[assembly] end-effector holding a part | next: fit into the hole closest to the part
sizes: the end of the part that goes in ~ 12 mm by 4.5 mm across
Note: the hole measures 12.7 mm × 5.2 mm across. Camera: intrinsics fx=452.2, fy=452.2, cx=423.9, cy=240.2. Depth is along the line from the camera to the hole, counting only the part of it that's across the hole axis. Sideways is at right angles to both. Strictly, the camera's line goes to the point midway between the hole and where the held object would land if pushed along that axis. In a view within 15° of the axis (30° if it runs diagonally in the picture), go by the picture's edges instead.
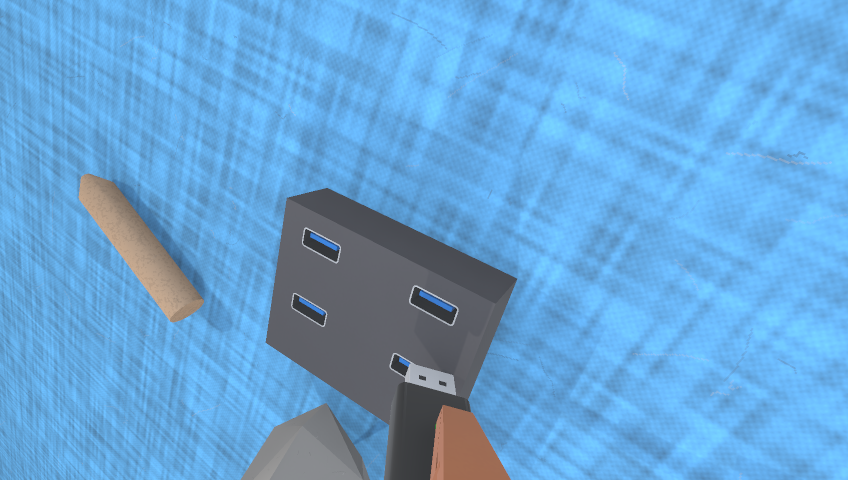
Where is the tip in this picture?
(429, 376)
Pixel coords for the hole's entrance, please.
(411, 371)
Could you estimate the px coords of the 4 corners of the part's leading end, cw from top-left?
(409, 362), (453, 374), (448, 389), (404, 377)
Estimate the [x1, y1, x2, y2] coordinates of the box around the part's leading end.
[404, 362, 453, 389]
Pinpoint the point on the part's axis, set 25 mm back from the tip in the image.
(431, 441)
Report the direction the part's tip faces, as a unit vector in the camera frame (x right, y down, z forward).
[-0.01, -0.25, 0.97]
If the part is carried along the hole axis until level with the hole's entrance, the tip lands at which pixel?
(434, 370)
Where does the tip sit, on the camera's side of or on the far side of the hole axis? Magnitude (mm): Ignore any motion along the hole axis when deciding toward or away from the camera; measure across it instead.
Camera's side, 6.3 mm
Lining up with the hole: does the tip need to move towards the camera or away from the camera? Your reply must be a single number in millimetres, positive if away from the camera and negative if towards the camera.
6.3
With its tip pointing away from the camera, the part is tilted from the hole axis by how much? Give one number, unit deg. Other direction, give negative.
19.5
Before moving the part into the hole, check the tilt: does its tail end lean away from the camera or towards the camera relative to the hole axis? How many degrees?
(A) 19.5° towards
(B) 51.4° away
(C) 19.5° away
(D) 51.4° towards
A
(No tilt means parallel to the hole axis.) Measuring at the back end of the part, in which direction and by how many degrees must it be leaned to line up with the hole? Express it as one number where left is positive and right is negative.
+21.0°
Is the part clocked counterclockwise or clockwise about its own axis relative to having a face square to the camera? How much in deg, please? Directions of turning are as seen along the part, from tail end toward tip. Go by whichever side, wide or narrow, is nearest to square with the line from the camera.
Clockwise, 19.8°
